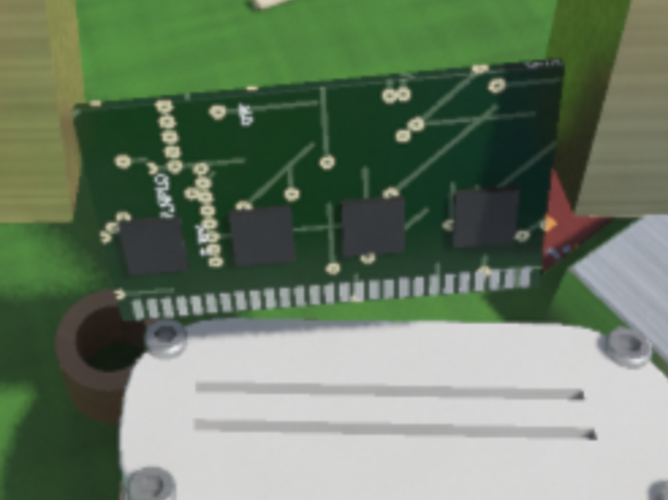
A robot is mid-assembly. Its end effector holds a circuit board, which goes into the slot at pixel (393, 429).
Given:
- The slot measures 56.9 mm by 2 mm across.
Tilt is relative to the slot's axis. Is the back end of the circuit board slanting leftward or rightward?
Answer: It slants leftward.

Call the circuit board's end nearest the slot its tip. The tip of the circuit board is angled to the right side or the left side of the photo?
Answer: It is angled to the right side.

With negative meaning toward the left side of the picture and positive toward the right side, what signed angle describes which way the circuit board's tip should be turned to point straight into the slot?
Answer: -6°

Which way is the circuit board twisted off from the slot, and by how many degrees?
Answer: Counterclockwise, 2°

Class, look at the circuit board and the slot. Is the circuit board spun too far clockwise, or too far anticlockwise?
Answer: anticlockwise

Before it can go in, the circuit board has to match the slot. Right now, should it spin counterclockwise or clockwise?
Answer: clockwise

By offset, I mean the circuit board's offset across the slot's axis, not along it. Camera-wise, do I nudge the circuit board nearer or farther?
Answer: nearer

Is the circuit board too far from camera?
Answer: Yes

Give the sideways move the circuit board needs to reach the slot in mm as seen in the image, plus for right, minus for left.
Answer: +11.1 mm

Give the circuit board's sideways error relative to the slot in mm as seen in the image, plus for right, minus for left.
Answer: -11.1 mm
